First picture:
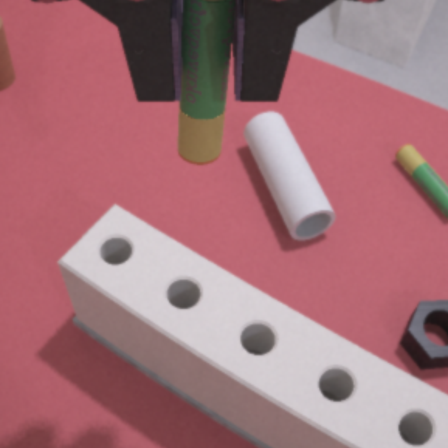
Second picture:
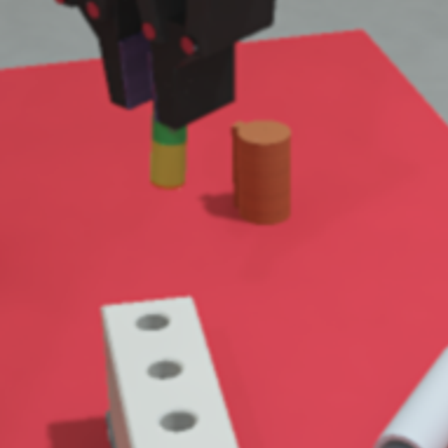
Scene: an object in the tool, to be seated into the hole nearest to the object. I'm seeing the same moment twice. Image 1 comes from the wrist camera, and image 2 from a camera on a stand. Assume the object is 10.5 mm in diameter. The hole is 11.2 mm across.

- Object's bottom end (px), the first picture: x=199, y=150
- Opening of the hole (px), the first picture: x=183, y=292
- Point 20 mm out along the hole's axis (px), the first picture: x=182, y=261
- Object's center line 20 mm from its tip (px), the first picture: x=203, y=84
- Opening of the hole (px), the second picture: x=164, y=367
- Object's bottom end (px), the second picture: x=167, y=182
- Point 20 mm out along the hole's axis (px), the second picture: x=161, y=315
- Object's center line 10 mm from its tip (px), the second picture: x=168, y=151
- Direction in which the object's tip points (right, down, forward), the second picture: [-0.11, 0.84, 0.53]
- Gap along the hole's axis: 67.9 mm
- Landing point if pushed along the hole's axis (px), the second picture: x=177, y=370
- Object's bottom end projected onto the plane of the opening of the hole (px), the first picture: x=196, y=288
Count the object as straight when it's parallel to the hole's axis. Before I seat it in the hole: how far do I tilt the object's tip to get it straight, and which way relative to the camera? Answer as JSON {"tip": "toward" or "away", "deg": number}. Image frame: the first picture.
{"tip": "away", "deg": 4}
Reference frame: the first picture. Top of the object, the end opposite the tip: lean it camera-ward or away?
Camera-ward
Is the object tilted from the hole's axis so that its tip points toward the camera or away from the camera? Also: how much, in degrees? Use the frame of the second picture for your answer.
Toward, 1°
